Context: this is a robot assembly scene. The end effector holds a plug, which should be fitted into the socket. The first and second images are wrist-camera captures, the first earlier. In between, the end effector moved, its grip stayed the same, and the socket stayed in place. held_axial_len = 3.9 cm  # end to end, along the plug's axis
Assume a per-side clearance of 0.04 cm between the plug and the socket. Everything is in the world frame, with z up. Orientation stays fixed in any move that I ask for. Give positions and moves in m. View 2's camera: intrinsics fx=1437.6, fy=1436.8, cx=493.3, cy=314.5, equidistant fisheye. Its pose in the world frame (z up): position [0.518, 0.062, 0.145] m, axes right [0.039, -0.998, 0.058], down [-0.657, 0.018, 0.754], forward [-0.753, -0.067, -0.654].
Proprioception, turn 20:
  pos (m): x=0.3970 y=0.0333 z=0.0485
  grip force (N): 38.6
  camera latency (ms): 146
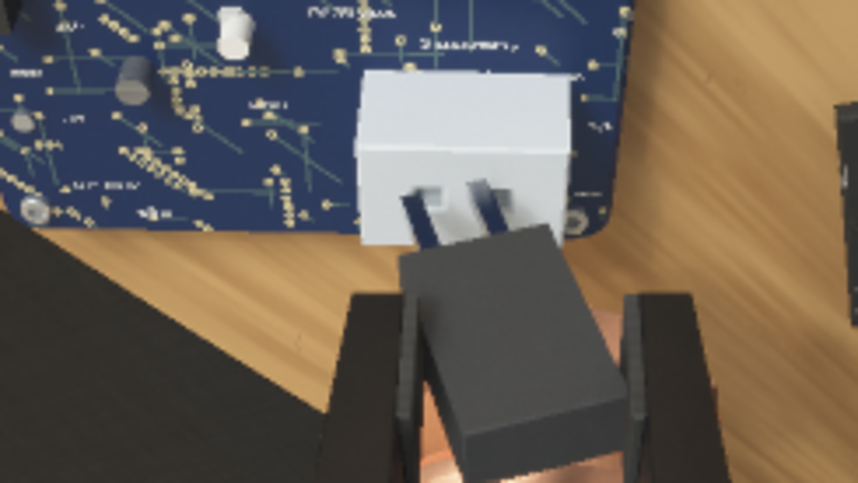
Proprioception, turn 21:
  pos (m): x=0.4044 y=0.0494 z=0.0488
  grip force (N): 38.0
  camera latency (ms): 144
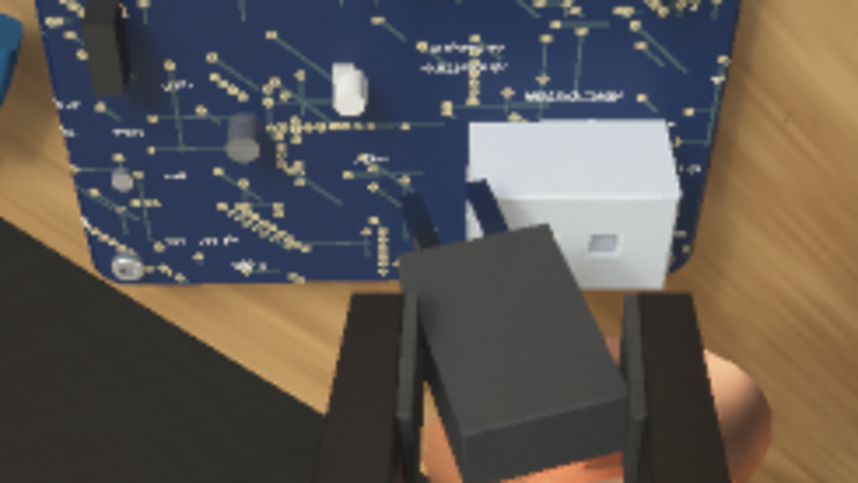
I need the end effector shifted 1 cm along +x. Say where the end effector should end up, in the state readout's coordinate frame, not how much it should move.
x=0.4144 y=0.0494 z=0.0488

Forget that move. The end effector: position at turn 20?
x=0.3970 y=0.0333 z=0.0485

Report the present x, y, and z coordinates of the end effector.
x=0.4044 y=0.0494 z=0.0488
